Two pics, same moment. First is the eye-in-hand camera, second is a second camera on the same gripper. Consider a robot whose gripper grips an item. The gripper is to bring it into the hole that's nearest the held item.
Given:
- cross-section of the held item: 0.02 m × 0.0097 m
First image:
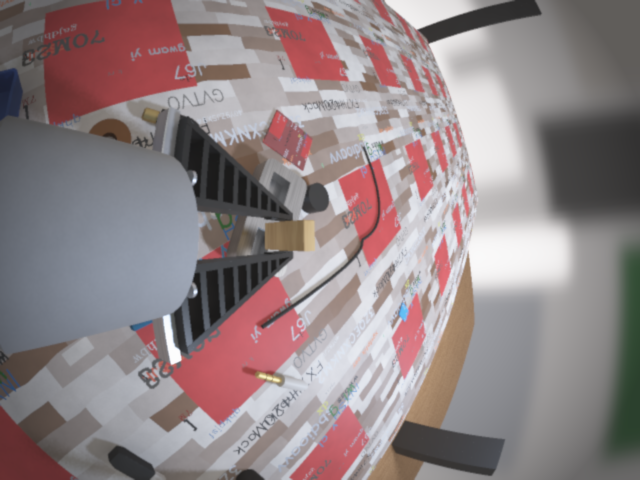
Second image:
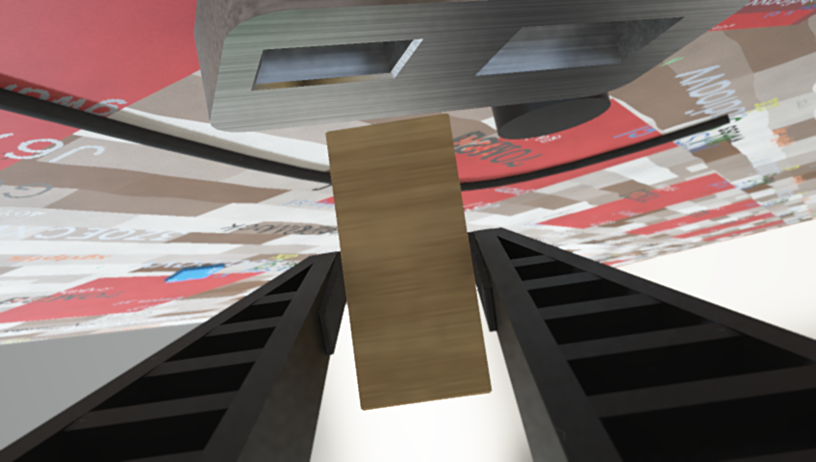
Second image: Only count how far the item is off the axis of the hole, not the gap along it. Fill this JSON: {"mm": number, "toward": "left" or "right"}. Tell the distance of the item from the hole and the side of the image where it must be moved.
{"mm": 6.6, "toward": "left"}
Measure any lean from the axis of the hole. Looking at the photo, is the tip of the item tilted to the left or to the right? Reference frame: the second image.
To the right.
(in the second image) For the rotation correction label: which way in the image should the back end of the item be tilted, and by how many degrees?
Right, 4.2°
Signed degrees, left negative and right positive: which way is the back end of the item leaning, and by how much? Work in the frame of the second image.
-4.2°
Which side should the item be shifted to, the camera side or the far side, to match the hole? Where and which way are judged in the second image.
The far side, 1.3 mm.
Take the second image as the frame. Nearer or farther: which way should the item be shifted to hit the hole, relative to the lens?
Farther
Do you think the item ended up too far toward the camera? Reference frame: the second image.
Yes
